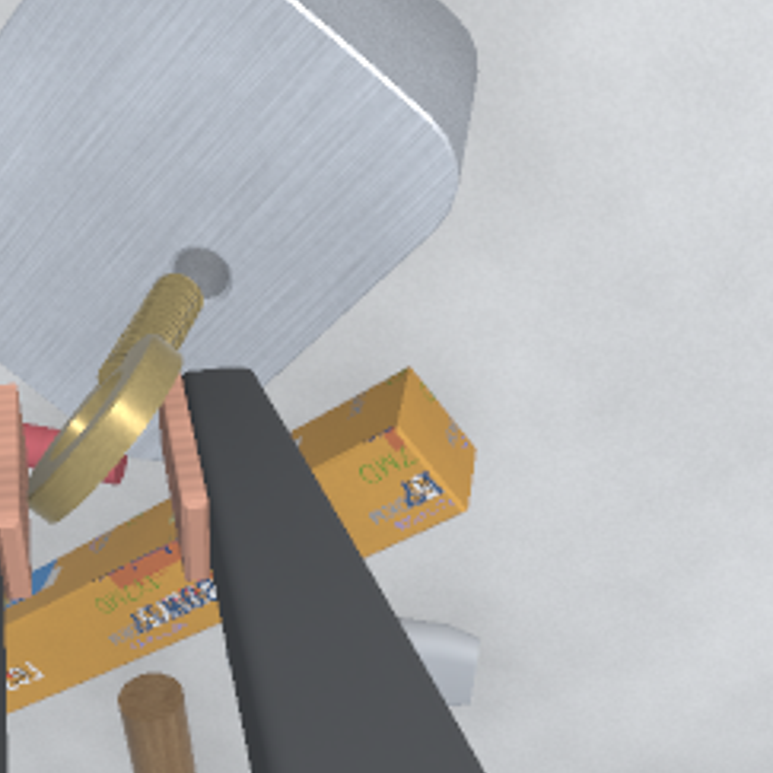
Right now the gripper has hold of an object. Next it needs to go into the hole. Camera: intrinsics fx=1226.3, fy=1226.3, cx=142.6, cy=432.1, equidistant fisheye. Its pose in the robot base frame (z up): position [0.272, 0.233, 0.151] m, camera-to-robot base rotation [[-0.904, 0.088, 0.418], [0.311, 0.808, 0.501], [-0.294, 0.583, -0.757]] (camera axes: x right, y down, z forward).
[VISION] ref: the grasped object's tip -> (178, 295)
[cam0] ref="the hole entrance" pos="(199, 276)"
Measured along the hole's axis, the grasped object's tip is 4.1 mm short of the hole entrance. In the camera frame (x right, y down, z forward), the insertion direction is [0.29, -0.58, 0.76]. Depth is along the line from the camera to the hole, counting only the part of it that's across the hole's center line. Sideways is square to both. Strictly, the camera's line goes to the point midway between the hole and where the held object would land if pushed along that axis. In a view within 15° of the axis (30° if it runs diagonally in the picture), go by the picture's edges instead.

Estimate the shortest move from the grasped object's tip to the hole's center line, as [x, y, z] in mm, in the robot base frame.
[-1.3, 0.1, 0.0]
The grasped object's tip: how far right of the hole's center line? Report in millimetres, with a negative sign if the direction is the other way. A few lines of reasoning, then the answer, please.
Tip at (178, 295), hole at (199, 276)
Gap along the axis ≈ 4.1 mm
Pushed straight in, it lands at (188, 277)
Its miss has a component of 9.7 px left
Scale that way ≈ 8.94 px/mm
Offset = 9.7 / 8.94 = 1.1 mm
Answer: -1.1
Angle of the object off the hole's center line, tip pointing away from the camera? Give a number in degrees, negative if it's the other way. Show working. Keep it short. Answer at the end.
Tip at (178, 295)
30 mm back along its center line: (77, 466)
If it were straight, that would be at (88, 460)
The difference has a component of 10.8 px away from the camera
At about 8.01 px/mm, that's 10.8 / 8.01 = 1.3 mm
Its back end leans asin(1.3 / 30) = 2° that way, so its tip points toward the camera
Answer: -2
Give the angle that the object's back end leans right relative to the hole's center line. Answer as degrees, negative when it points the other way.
-1
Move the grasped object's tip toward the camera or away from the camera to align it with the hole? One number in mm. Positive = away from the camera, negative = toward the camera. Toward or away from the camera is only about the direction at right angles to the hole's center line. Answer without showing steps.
-0.8
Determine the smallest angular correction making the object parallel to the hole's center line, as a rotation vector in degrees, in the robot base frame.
[1, -3, 0]
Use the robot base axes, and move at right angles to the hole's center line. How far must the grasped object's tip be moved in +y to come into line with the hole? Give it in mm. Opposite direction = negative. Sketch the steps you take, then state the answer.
Move right ≈ 1.1 mm, along [-0.74, 0.67, 0.00]
Move away from the camera ≈ -0.8 mm, along [0.67, 0.74, 0.00]
y: 1.1 × 0.67 + -0.8 × 0.74 = 0.1 mm
Answer: 0.1
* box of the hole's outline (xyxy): [172, 251, 227, 301]
